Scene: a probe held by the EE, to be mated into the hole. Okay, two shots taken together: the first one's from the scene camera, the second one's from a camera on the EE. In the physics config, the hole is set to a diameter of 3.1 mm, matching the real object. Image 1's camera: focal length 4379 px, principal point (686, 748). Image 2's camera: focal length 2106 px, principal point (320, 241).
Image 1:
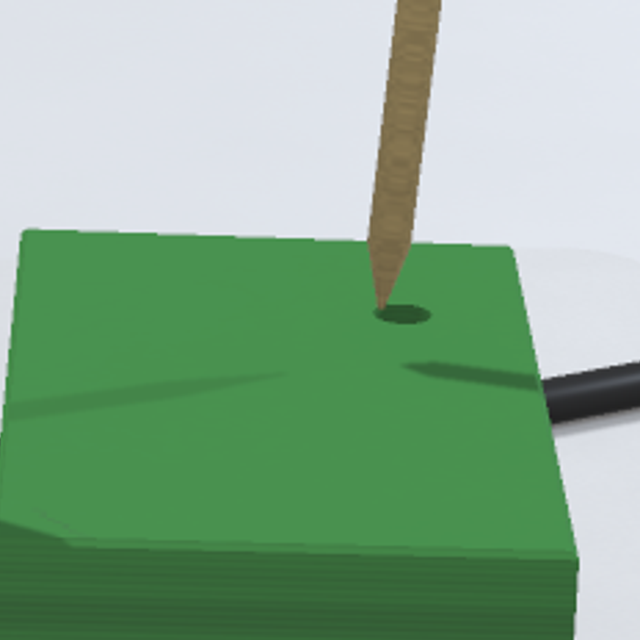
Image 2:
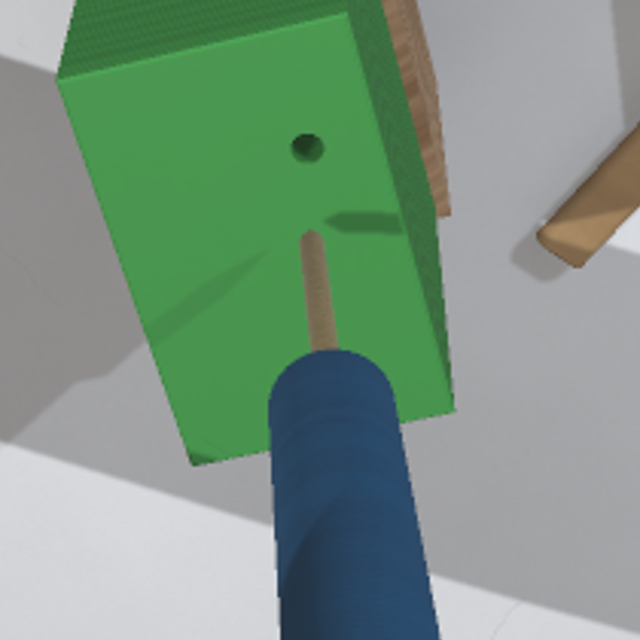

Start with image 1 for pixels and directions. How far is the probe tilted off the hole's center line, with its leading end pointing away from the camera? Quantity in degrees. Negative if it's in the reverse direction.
-10
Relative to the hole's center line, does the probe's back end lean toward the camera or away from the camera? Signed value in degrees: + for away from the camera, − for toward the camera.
10
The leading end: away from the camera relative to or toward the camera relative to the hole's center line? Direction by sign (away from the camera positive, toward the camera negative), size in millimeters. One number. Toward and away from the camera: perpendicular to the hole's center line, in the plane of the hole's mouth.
-7
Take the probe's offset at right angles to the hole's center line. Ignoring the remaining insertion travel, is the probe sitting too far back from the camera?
No.
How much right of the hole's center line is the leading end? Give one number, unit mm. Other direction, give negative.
-1
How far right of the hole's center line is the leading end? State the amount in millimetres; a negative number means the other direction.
-1
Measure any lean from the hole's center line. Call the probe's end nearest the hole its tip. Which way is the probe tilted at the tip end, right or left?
Left
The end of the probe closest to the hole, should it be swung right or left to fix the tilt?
It should be swung right.
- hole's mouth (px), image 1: (402, 314)
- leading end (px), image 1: (380, 308)
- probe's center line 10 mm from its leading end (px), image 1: (405, 110)
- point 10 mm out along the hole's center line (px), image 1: (411, 128)
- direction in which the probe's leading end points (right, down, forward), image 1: [-0.14, 0.96, 0.26]
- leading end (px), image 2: (310, 230)
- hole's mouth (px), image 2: (307, 148)
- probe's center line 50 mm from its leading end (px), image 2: (339, 475)
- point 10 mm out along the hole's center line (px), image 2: (307, 202)
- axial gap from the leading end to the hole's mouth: 3 mm
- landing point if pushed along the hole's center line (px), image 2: (310, 216)
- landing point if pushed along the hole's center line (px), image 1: (378, 358)
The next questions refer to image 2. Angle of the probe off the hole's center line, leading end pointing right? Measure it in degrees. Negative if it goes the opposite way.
-3
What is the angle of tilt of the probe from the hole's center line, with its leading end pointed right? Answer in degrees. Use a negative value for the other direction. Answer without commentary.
-3
